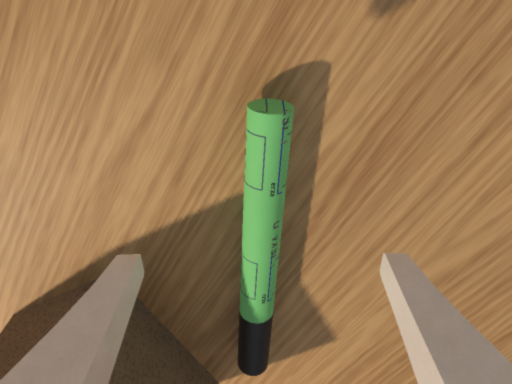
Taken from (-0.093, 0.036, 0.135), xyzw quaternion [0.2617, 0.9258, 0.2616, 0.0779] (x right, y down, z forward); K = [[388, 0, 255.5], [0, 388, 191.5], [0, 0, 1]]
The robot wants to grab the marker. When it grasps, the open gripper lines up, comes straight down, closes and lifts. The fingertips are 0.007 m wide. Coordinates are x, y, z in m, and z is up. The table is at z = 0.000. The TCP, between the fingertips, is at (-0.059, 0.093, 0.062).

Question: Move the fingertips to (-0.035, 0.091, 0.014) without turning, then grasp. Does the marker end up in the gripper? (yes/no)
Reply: no

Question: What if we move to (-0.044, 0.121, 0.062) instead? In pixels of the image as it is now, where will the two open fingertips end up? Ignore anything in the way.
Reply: (165, 343) and (370, 343)

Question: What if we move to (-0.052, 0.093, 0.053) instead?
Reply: (131, 250) and (349, 249)

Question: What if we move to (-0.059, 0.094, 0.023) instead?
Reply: (174, 187) and (352, 186)

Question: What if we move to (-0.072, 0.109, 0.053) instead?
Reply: (223, 260) and (439, 259)

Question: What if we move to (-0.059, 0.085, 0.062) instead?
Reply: (120, 241) and (368, 239)

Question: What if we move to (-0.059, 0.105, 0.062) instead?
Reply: (172, 292) and (399, 291)
